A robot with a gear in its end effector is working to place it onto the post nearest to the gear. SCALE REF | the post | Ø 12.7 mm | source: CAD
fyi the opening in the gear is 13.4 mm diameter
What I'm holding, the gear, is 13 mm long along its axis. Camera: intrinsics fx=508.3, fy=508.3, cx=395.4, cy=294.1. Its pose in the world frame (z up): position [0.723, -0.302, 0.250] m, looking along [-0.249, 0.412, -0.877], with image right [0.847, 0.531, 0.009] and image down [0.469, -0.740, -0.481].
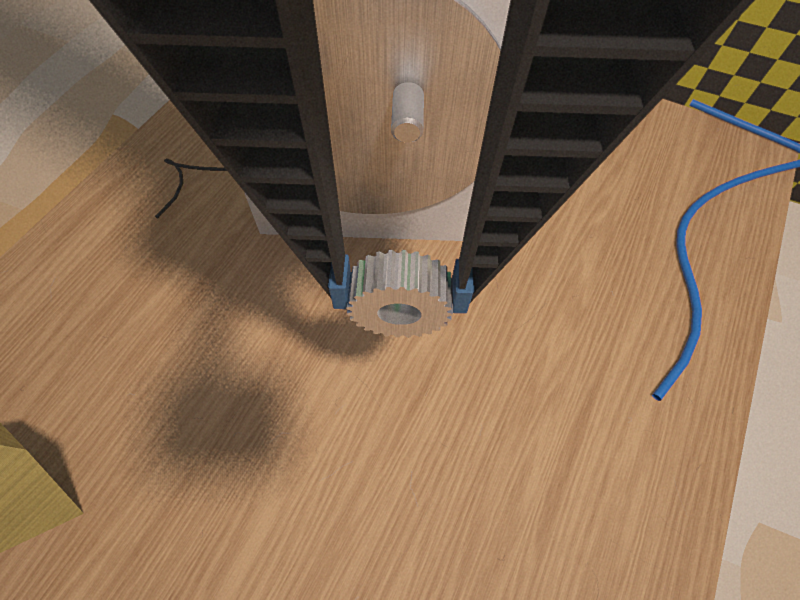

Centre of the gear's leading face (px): [401, 279]
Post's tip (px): [407, 132]
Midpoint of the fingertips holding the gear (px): [400, 295]
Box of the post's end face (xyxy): [394, 123, 419, 142]
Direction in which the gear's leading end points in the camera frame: [0.05, -0.86, 0.51]
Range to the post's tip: 20.7 cm
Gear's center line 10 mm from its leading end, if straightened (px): [400, 307]
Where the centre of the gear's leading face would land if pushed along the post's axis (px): [406, 123]
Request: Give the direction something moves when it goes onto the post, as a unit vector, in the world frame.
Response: [-0.50, 0.87, 0.00]
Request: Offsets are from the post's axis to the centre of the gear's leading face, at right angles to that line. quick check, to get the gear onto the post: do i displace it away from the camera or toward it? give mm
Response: away from the camera, 4 mm
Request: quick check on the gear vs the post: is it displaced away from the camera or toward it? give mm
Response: toward the camera, 4 mm
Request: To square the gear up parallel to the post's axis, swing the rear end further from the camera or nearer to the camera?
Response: Further
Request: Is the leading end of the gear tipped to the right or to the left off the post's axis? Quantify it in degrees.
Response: 1° right
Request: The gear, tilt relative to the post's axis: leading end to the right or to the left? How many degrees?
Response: 1° right
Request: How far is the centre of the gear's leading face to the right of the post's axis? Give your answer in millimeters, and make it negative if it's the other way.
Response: 0
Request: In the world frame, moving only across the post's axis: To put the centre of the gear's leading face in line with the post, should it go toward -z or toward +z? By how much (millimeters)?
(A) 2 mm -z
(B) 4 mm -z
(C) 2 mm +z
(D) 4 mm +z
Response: B
